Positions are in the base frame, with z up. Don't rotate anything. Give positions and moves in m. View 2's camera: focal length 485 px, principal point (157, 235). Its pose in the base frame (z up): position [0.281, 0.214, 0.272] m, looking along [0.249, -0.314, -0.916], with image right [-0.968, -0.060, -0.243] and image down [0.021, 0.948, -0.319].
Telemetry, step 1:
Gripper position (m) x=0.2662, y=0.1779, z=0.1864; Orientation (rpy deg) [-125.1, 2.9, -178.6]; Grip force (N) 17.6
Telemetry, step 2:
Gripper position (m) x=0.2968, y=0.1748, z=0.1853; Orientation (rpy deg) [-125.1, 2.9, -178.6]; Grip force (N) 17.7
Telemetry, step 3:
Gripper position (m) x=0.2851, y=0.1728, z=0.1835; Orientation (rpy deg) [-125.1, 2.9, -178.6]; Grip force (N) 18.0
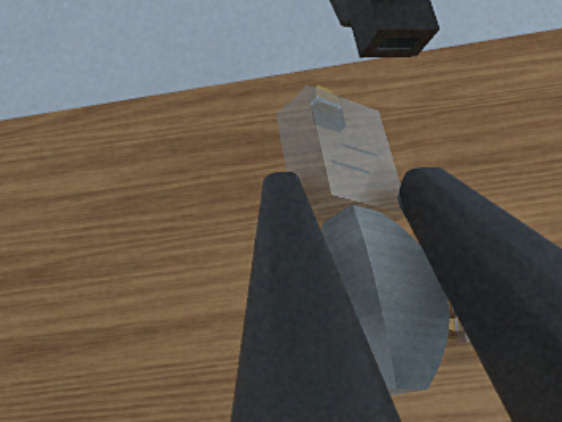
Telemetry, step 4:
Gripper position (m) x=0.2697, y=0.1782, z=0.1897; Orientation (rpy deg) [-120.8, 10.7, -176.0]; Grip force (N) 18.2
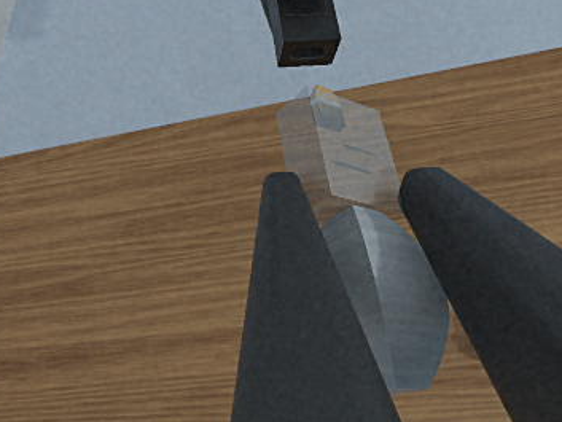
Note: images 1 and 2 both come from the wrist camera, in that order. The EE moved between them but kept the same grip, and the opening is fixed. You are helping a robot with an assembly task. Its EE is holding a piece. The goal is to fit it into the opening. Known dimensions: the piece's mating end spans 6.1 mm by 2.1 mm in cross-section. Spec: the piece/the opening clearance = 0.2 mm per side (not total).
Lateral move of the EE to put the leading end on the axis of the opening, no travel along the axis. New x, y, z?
x=0.2710, y=0.1783, z=0.1899
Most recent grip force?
18.2 N
